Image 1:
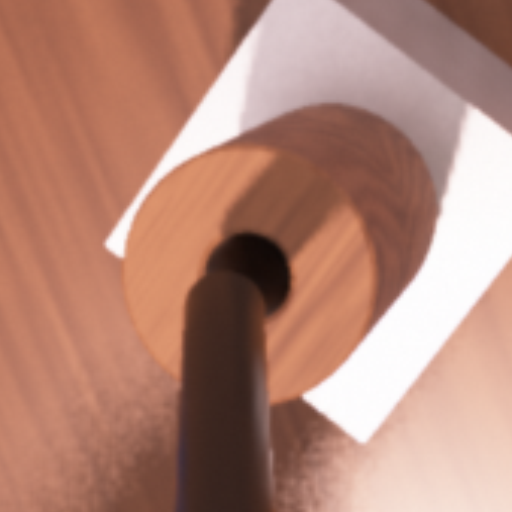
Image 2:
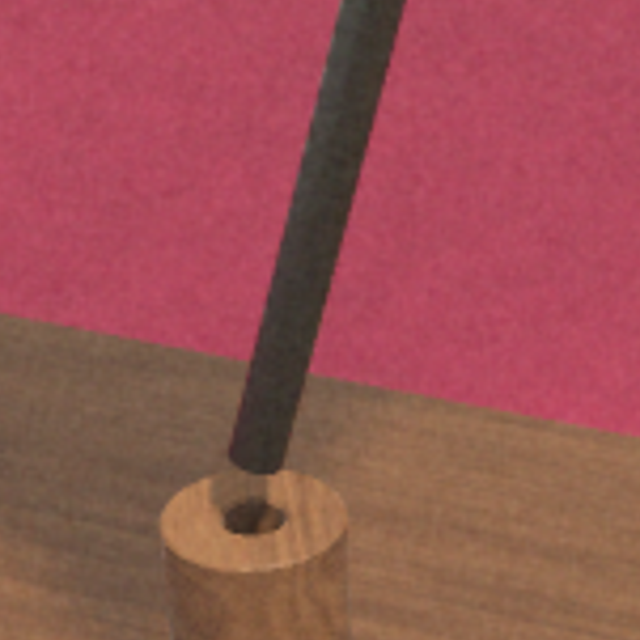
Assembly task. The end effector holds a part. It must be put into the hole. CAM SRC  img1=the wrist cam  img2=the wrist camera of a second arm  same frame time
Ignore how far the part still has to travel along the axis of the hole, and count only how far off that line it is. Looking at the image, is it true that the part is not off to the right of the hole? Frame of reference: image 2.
No

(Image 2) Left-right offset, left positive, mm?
-0.7 mm

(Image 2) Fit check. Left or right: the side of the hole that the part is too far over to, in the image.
Right

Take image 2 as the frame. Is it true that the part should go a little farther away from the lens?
Yes

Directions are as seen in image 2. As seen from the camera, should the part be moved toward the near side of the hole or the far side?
far

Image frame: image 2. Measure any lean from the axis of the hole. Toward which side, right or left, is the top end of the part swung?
right

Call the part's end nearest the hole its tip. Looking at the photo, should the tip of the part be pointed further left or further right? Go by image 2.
It should be pointed further right.

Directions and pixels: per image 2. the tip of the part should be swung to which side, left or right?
right
